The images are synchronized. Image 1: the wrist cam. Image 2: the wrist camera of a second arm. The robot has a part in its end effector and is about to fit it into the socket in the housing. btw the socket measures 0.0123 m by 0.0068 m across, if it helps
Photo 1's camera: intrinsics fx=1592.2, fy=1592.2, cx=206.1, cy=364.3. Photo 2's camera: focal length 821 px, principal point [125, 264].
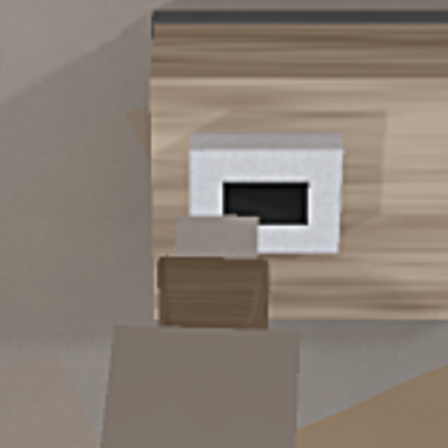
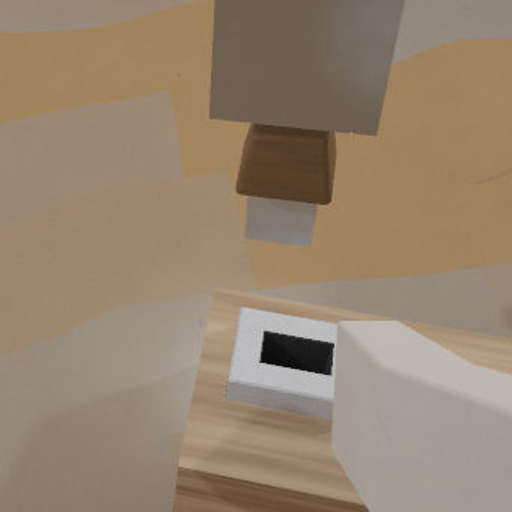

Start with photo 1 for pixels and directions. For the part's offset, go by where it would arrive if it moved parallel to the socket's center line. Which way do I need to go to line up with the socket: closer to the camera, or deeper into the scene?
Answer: Deeper into the scene.

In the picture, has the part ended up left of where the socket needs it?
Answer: Yes

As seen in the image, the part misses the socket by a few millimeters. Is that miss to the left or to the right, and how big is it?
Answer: To the left, 6.9 mm

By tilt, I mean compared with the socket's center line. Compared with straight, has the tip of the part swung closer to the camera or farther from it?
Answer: closer

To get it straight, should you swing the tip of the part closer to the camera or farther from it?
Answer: farther

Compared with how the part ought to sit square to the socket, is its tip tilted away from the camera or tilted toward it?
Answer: Toward it

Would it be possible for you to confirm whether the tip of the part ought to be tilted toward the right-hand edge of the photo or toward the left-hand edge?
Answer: It ought to be tilted toward the left-hand edge.

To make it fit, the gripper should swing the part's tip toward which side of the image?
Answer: Left
